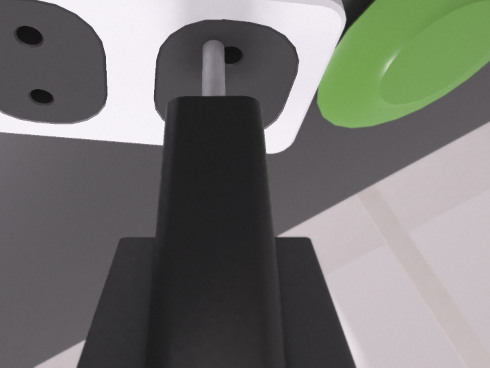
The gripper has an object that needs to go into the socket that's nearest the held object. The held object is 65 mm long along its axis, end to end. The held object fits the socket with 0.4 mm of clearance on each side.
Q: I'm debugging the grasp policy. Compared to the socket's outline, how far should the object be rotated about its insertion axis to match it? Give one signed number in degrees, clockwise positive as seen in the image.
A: 8°

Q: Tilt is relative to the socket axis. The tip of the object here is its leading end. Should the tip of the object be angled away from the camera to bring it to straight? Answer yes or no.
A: no

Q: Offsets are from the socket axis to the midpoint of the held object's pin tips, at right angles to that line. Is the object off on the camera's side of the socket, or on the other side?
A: the camera's side

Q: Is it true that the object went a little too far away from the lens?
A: No

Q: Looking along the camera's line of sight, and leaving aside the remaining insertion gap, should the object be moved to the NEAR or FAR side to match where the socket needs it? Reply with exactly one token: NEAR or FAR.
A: FAR

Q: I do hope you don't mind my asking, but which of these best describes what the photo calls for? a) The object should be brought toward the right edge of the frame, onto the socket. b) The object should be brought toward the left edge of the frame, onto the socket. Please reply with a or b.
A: a
